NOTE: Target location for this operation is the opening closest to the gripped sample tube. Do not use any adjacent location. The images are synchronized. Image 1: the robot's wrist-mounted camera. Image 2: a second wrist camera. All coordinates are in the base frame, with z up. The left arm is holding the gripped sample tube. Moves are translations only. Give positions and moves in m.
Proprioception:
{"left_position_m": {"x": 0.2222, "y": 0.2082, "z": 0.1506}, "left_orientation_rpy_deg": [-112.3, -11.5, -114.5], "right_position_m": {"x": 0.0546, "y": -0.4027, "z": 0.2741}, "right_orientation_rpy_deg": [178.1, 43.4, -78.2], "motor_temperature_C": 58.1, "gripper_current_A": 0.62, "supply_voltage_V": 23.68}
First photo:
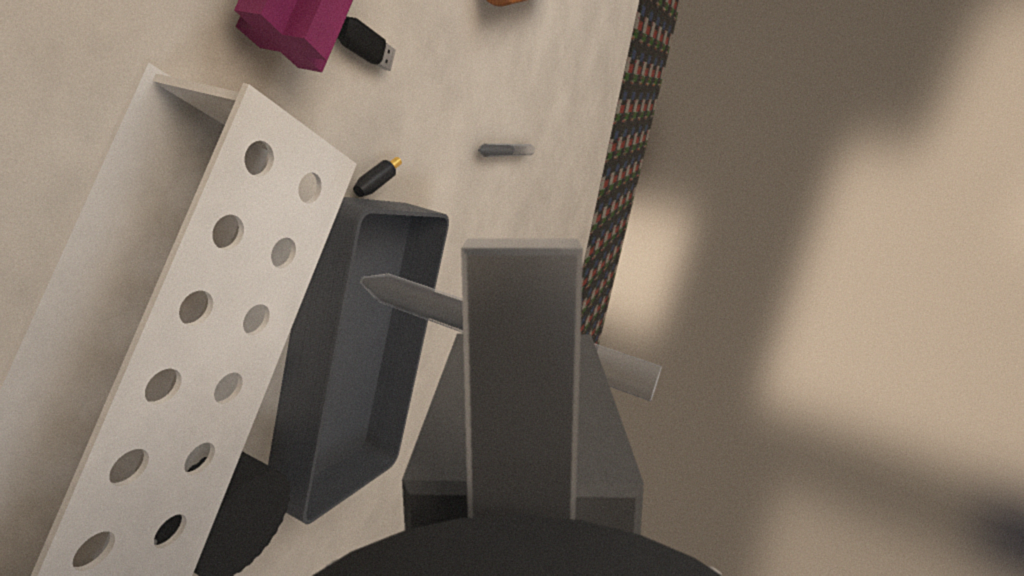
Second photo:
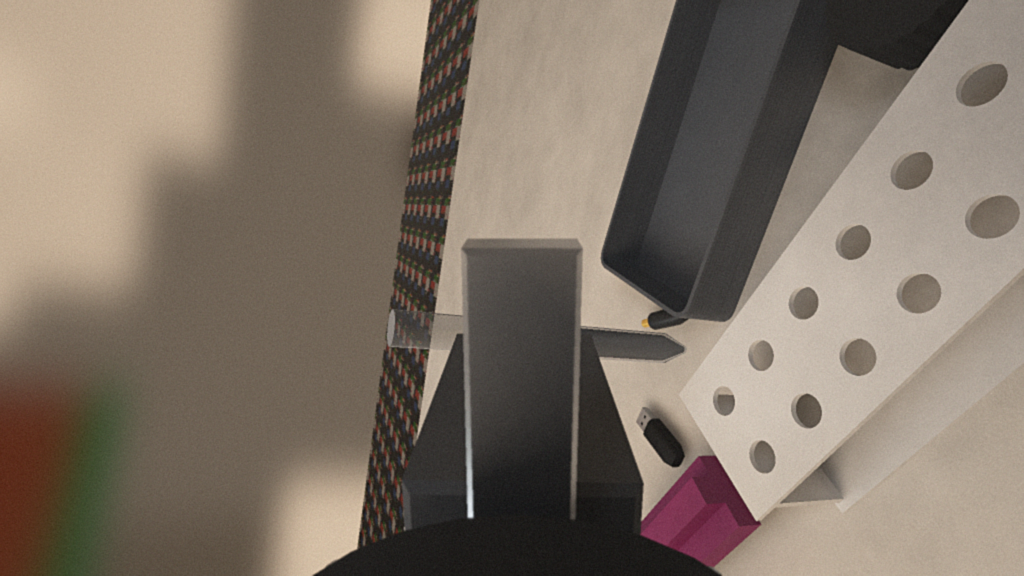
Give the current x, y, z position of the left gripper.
{"x": 0.2222, "y": 0.2082, "z": 0.1506}
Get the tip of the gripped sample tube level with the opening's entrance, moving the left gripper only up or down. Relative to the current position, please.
{"x": 0.0000, "y": 0.0000, "z": -0.0373}
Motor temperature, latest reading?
58.1 C
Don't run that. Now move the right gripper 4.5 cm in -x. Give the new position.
{"x": 0.0096, "y": -0.4027, "z": 0.2741}
